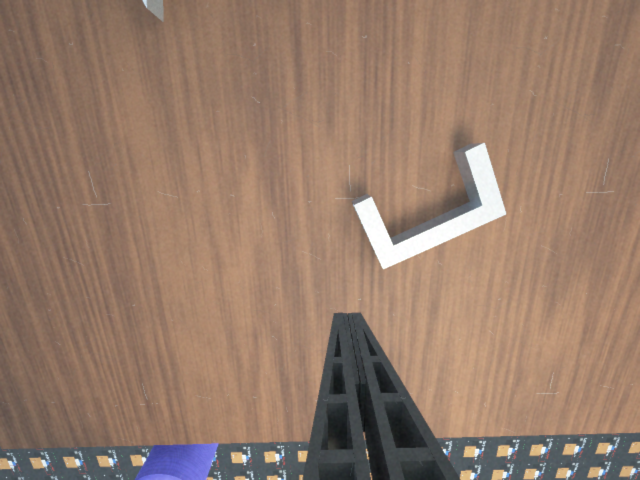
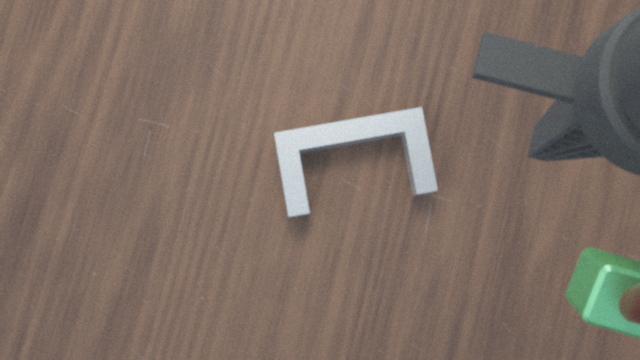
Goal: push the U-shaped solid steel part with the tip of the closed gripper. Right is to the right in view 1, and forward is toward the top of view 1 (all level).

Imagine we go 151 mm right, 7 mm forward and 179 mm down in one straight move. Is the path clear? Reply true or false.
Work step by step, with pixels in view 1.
Path of the gripper's tip: (347, 332) to (482, 217)
Height above the table: 185 mm to 6 mm
After 212 mm, a finger hits the U-shaped solid steel part at (476, 227).
Answer: false
